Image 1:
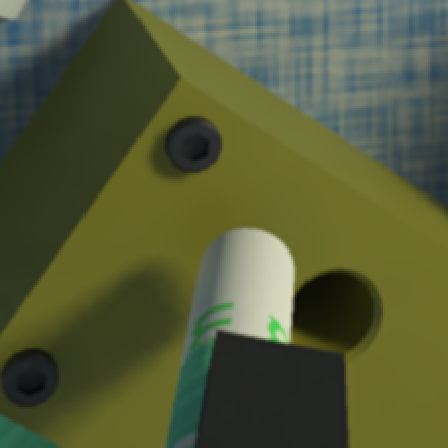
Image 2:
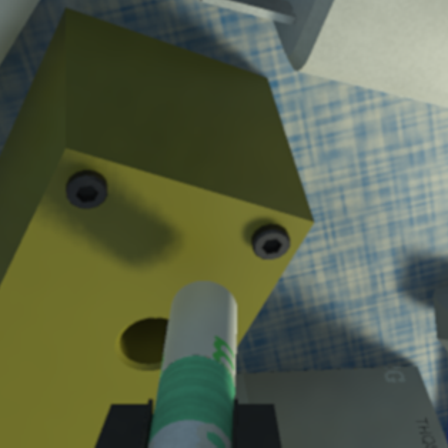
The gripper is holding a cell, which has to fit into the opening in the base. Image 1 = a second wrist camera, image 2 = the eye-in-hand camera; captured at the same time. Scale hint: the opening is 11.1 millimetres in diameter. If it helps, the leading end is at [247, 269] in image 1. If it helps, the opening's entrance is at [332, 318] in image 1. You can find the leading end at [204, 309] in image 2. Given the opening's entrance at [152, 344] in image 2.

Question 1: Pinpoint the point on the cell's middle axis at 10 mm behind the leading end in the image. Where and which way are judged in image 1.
[241, 317]
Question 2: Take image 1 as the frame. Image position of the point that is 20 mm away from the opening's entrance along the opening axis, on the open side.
[386, 397]
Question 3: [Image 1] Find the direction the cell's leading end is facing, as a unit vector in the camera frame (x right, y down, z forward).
[0.00, -0.26, 0.97]
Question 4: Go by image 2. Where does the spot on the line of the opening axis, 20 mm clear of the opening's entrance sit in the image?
[161, 440]
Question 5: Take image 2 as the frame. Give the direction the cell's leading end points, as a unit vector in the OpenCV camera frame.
[0.00, -0.26, 0.97]
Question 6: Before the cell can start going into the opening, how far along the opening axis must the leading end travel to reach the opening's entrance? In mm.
7.3 mm
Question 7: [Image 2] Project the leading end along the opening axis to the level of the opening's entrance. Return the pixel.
[199, 278]
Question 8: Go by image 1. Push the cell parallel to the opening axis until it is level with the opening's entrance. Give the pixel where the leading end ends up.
[232, 244]
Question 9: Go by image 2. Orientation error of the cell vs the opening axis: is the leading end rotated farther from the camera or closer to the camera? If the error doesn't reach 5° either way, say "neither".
farther
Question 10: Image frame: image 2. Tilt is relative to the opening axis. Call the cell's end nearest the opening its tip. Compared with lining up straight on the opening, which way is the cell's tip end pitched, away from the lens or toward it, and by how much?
Away from the lens, 16°
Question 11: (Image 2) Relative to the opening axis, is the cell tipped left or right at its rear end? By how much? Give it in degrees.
left, 8°
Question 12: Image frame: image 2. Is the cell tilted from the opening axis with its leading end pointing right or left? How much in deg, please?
right, 8°
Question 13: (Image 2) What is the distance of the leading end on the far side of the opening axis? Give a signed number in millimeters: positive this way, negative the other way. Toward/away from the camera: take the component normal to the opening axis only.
-13.4
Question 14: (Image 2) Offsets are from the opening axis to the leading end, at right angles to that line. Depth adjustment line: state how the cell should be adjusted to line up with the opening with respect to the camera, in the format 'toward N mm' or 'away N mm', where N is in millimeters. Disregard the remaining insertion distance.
away 13.4 mm
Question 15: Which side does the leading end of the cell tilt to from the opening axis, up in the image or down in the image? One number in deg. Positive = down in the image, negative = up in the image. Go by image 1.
-6
